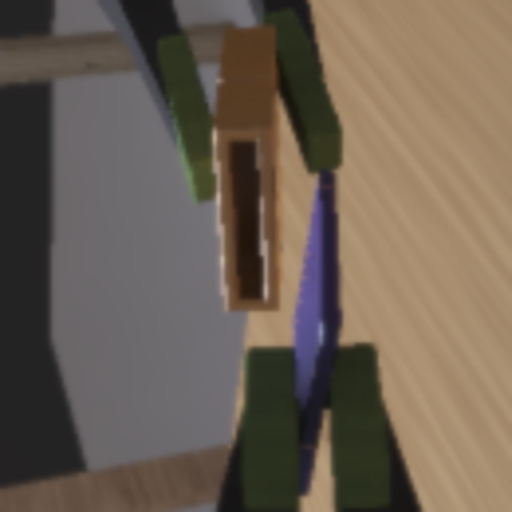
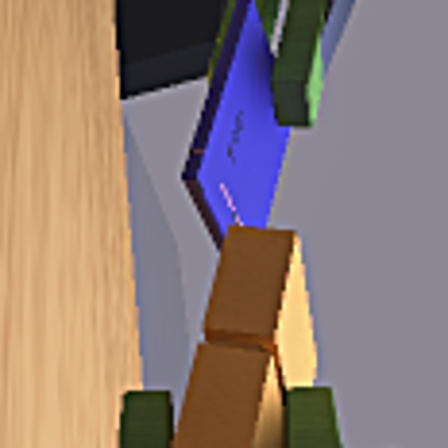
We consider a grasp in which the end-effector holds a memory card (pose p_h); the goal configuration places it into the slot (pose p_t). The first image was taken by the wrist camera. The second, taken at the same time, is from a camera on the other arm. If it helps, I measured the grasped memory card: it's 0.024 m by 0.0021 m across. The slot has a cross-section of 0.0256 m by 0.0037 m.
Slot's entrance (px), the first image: (247, 223)
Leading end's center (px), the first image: (313, 248)
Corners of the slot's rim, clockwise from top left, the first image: (229, 141), (257, 140), (264, 300), (238, 301)
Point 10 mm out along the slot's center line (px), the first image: (245, 264)
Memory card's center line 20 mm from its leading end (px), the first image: (314, 344)
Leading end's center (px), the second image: (217, 236)
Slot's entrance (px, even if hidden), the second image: (276, 295)
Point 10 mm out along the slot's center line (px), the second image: (290, 228)
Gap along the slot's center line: 7 mm
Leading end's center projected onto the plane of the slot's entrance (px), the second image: (204, 284)
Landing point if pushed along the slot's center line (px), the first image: (312, 219)

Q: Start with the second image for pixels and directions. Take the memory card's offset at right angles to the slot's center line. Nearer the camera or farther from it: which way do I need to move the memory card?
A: Nearer the camera.

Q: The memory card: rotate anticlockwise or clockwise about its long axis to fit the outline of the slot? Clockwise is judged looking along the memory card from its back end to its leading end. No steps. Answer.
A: Anticlockwise

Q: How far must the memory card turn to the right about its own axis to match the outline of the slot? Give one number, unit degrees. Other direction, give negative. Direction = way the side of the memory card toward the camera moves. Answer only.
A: 9

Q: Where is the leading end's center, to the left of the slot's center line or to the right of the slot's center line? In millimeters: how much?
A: 9 mm left

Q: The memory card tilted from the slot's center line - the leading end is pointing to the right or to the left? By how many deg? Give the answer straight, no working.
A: 1 deg left

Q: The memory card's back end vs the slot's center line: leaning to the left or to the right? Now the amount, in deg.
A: 1 deg right

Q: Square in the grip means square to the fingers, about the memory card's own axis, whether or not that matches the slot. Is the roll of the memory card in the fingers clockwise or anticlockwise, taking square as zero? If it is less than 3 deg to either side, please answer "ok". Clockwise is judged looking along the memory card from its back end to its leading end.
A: Clockwise

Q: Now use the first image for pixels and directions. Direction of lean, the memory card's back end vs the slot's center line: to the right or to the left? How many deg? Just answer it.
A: 1 deg left
